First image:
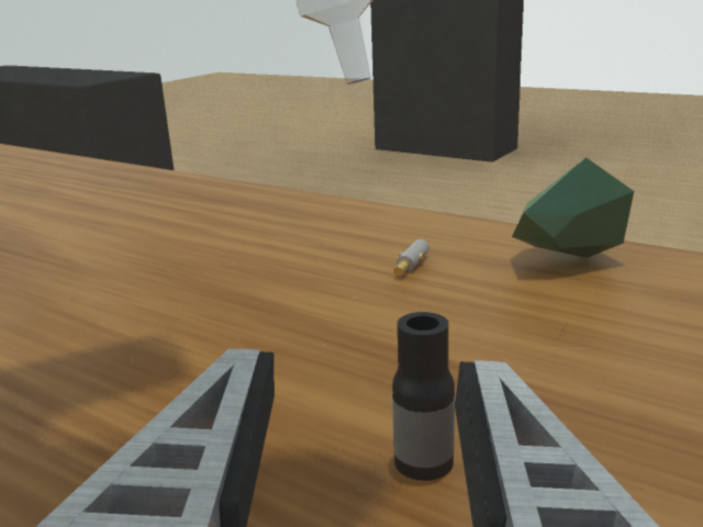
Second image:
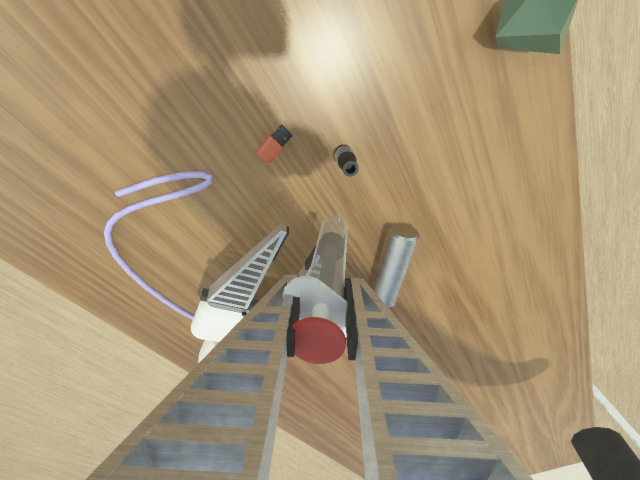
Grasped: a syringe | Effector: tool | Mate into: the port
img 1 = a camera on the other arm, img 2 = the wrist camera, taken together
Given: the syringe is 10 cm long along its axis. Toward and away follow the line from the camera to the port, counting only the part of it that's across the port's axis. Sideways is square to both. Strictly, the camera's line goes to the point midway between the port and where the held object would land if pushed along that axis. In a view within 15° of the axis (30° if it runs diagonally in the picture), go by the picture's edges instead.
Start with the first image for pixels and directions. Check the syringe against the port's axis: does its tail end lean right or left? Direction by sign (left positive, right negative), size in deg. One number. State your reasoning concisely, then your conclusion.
Tip at [359, 80]
10 mm back along its center line: [344, 26]
If it were straight, that would be at [356, 24]
The difference has a component of 12.2 px left
At about 5.51 px/mm, that's 12.2 / 5.51 = 2.2 mm
Its tail end leans asin(2.2 / 10) = 13° that way, so its tip points right
=> +13
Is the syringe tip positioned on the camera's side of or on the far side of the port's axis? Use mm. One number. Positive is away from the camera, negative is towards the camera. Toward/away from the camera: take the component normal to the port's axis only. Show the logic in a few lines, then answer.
The first image: tip at [359, 80], port at [422, 323]
The second image: tip at [336, 217], port at [350, 169]
Let g be the gap along the axis, d the offset away from the first image's camera, and s the offset to the right in the first image
s ≈ -12.2 mm
In the first image it looks 44.9 mm out along the axis: 0.89 g + 0.45 d + 0.02 s = 44.9
In the second image it looks -20.1 mm across the axis (right is positive): 0.82 d + 0.58 s = -20.1
Solving: g = 58.8 mm, d = -15.9 mm
=> -15.9
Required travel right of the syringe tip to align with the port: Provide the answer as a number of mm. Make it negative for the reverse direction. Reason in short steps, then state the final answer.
Tip at [359, 80], port at [422, 323]
Gap along the axis ≈ 58.7 mm
Pushed straight in, it lands at [369, 357]
Its miss has a component of 53.7 px left
Scale that way ≈ 4.42 px/mm
Offset = 53.7 / 4.42 = 12.1 mm
=> +12.1
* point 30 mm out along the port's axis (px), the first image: [422, 201]
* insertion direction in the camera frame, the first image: [0.04, 0.92, 0.38]
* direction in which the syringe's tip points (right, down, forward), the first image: [0.26, 0.91, 0.33]
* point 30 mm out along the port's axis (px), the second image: [358, 184]
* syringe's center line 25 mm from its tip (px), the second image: [333, 235]
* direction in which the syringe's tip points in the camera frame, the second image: [0.12, -0.45, 0.89]
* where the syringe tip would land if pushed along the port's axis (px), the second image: [326, 180]
